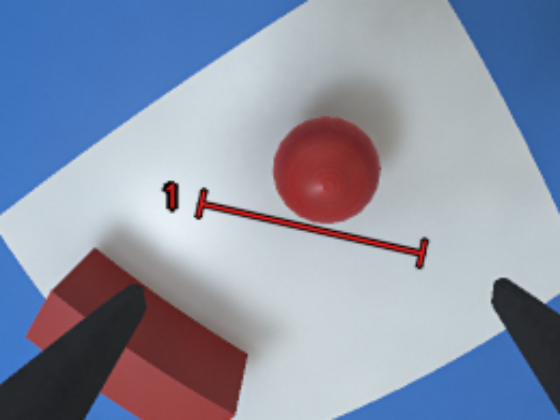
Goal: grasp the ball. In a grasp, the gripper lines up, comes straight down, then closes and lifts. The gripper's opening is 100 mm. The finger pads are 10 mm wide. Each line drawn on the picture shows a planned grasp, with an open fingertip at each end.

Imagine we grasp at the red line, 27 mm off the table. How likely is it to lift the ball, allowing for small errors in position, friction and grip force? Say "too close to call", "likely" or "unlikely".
unlikely
